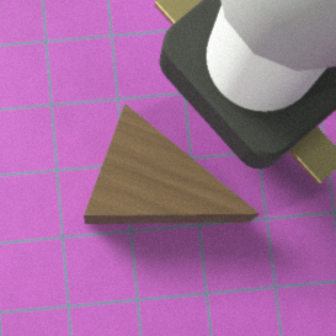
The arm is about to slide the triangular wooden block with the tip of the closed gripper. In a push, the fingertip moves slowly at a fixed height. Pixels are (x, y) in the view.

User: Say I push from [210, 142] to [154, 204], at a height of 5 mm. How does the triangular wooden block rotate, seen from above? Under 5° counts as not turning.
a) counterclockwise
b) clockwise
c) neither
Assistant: b
